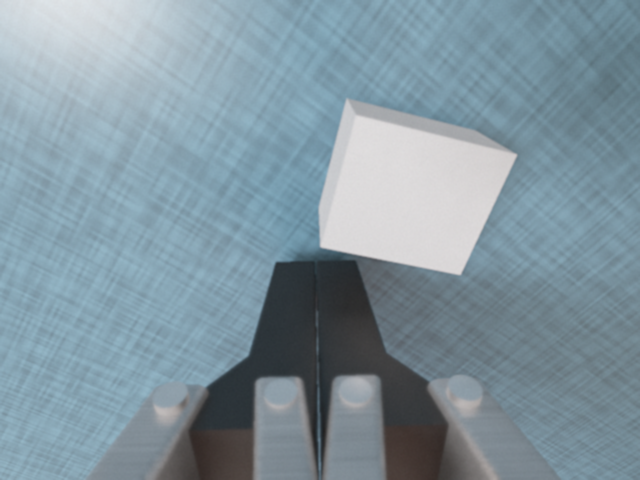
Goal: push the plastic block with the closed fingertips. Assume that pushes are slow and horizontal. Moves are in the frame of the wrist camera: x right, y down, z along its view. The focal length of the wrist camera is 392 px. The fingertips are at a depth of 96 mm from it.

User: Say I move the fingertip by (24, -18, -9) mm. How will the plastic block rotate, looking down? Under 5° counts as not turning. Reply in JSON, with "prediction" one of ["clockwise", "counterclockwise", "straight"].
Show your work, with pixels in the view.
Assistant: The push goes from (316, 297) to (424, 222).
In the view, it goes mostly right.
The center of mass is at (402, 185). Projected to the push's height, it's at (399, 180).
The push's line passes below the center of mass.
Pushing right, below the center of mass, turns it counterclockwise.
Answer: {"prediction": "counterclockwise"}
